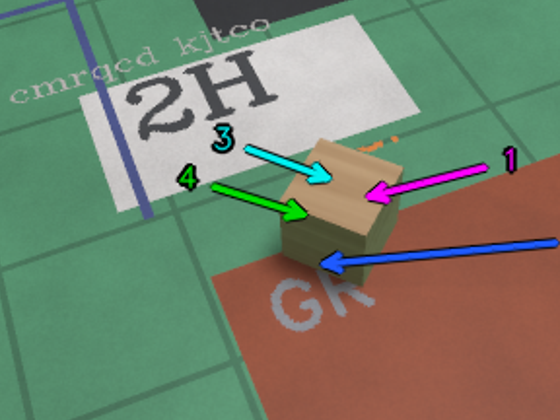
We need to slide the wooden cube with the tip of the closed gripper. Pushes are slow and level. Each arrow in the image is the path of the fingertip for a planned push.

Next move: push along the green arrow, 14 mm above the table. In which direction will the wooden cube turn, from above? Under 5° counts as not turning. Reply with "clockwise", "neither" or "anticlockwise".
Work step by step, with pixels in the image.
The push goes from (214, 186) to (303, 214).
In the image, it goes mostly right.
The center of mass is at (341, 212). Projected to the push's height, it's at (341, 205).
The push's line passes below the center of mass.
Pushing right, below the center of mass, turns it counterclockwise.
Answer: anticlockwise
